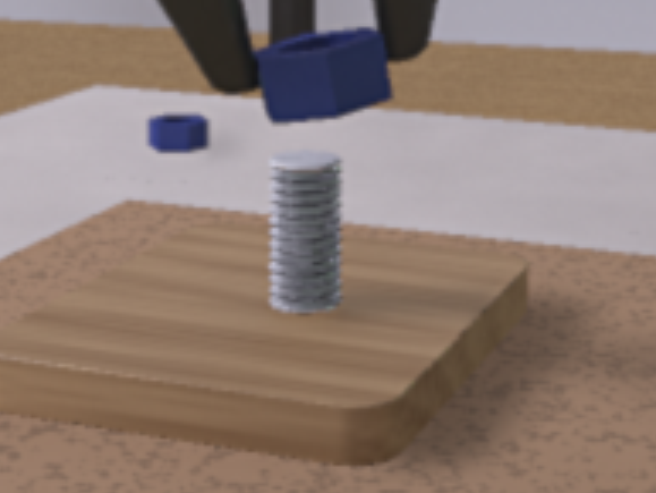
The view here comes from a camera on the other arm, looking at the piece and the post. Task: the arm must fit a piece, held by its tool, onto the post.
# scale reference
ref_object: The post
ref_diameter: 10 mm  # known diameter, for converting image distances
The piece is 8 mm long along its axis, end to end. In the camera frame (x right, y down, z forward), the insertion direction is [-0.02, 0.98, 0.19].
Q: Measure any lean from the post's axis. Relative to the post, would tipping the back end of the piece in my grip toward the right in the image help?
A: Yes
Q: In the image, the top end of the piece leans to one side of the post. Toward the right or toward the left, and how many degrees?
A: Toward the left, 11°
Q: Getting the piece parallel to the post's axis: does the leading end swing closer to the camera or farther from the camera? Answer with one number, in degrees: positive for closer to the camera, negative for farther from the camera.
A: 0
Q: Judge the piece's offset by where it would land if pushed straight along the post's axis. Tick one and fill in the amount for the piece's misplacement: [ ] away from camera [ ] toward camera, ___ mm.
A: Toward camera, 3 mm
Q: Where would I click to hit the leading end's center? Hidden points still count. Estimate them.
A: (328, 106)
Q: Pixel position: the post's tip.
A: (305, 157)
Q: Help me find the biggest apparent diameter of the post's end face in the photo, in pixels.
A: 72 px
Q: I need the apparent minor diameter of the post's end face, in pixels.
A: 16 px
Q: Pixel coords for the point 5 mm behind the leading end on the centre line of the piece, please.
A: (321, 69)
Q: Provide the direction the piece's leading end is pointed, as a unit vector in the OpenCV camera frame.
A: [0.17, 0.96, 0.20]
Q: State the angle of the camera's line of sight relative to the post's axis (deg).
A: 77°
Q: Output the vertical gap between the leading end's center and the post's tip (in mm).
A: 8 mm
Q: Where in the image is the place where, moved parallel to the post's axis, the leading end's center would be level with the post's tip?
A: (328, 163)
